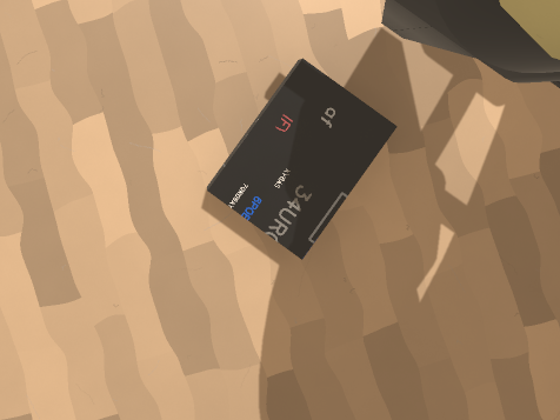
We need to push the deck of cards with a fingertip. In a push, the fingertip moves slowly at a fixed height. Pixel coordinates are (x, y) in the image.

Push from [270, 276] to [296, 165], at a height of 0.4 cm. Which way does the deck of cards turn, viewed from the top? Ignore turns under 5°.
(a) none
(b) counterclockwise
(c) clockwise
a

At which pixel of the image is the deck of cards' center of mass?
[300, 157]

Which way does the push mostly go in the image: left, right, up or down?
up
